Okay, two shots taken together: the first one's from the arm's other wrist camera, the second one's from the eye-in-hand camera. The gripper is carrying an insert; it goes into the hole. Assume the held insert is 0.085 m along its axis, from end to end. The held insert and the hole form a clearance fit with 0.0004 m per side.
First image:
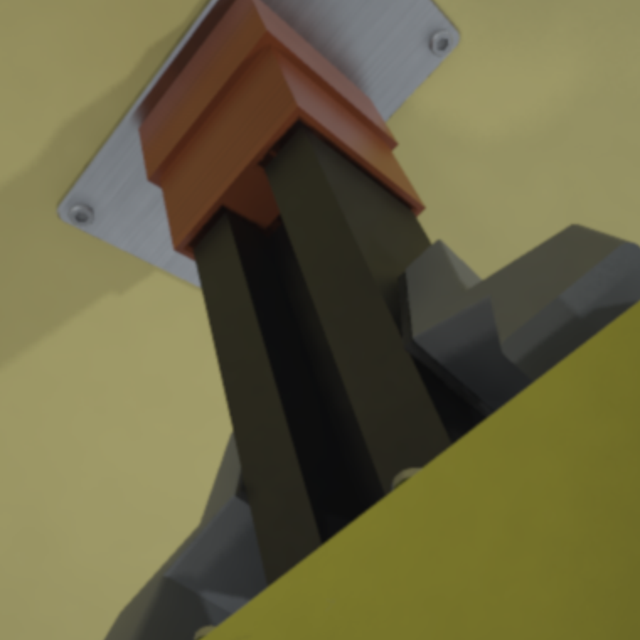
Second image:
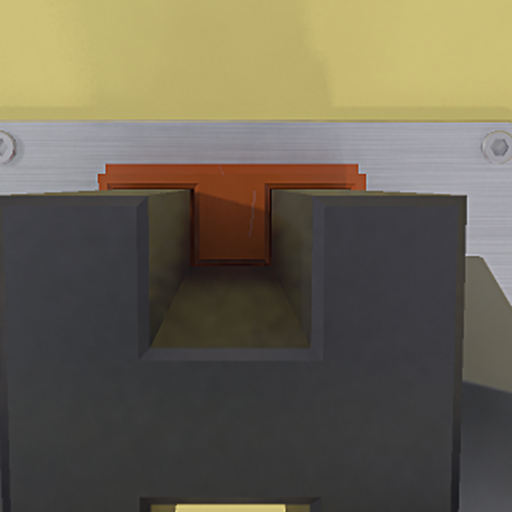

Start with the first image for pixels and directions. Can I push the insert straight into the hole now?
Yes. It's lined up and straight, so slide it straight in.
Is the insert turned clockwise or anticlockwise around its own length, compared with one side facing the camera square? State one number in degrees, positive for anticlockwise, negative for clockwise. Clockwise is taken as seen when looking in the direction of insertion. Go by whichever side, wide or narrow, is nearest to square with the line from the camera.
30
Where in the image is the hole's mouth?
(305, 228)
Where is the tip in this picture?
(306, 228)
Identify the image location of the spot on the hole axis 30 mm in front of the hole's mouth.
(342, 321)
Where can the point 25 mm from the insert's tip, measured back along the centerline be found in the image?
(336, 304)
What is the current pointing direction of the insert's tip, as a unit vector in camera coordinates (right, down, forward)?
[-0.30, -0.72, 0.62]
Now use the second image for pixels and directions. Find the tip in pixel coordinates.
(230, 305)
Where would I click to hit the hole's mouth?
(231, 307)
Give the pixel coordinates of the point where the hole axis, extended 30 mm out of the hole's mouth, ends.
(232, 333)
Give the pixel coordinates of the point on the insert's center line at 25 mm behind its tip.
(230, 327)
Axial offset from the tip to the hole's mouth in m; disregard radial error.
0.0002 m
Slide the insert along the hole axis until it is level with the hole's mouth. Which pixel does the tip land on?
(230, 305)
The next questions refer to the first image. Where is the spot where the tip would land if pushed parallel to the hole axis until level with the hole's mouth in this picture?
(306, 228)
